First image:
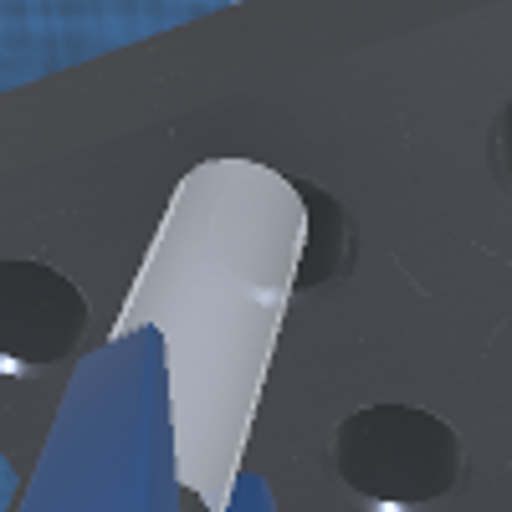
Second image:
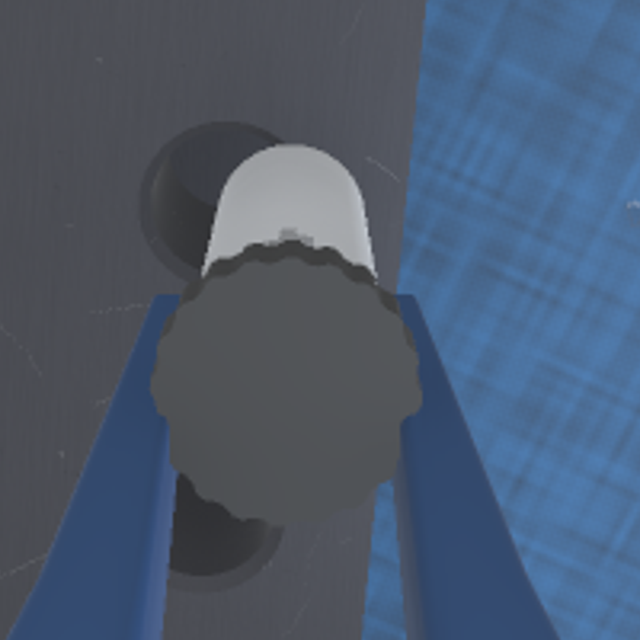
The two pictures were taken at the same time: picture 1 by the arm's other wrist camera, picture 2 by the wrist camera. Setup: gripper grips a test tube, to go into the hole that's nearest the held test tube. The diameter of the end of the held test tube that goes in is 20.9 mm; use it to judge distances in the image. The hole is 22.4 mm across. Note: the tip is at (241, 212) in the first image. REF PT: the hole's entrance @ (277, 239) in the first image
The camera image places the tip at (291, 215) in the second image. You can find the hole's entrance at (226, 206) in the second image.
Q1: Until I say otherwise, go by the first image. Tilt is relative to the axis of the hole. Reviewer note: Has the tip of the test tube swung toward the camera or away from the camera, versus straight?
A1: The tip has swung 4° toward the camera.

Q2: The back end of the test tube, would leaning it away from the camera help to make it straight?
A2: No

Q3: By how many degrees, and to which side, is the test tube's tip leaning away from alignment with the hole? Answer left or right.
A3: 4 degrees, right

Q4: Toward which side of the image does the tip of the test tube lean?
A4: Right

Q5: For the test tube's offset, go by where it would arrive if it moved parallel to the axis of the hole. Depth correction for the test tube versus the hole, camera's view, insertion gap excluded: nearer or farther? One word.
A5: farther

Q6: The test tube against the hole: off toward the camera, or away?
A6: toward the camera
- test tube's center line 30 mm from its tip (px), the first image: (192, 344)
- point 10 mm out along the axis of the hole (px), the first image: (270, 277)
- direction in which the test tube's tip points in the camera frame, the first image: [0.26, -0.48, 0.84]
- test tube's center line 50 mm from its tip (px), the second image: (287, 329)
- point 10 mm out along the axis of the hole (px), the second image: (223, 230)
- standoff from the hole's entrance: 0.005 m
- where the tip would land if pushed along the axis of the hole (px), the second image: (291, 204)
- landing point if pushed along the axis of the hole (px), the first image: (245, 194)

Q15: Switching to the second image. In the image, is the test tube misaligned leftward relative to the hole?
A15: No

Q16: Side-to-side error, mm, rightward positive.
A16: 9 mm
